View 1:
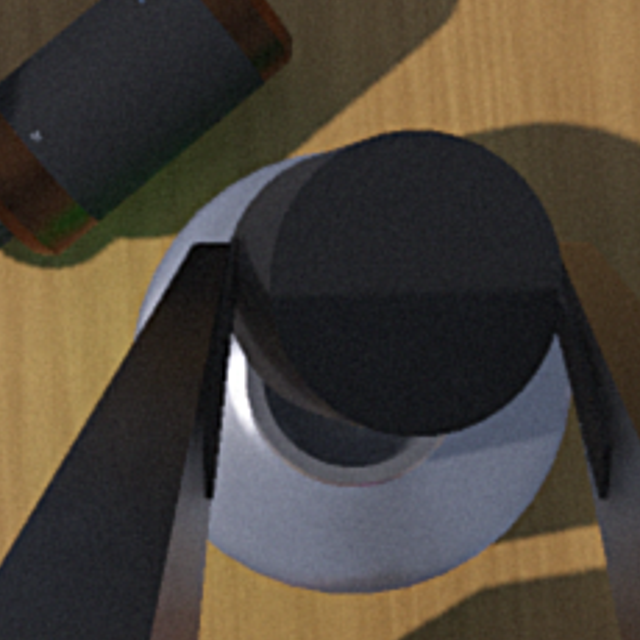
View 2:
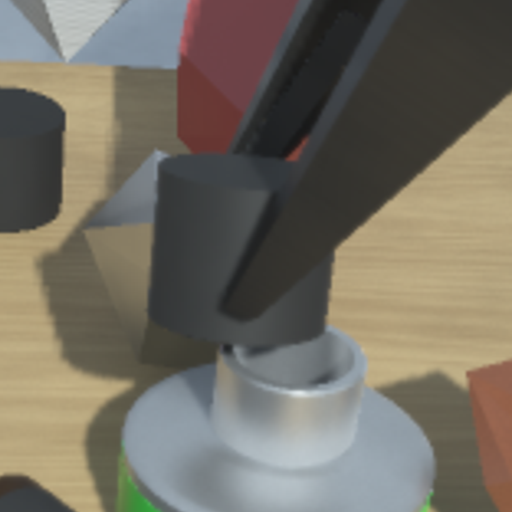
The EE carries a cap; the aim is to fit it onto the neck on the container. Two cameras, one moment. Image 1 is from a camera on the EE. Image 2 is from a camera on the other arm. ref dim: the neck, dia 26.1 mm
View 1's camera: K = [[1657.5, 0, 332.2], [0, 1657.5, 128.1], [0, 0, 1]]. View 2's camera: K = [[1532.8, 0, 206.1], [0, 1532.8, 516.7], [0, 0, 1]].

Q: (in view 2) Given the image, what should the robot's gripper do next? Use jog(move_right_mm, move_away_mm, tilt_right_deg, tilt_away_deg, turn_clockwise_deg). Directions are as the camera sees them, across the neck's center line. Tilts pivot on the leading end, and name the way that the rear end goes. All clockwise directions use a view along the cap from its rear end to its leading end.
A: jog(10.7, 1.6, 2, -14, 0)
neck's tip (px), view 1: (353, 375)
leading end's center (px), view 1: (354, 283)
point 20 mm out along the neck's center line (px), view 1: (355, 383)
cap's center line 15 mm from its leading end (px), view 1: (391, 282)
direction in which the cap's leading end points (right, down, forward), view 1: [-0.25, 0.09, 0.96]
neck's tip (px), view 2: (294, 352)
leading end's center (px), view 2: (236, 320)
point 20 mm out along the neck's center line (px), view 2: (310, 249)
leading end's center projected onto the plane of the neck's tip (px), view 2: (232, 348)
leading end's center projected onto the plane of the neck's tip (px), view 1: (354, 283)
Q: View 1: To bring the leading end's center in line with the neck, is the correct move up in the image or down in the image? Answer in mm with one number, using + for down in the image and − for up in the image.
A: +10.8
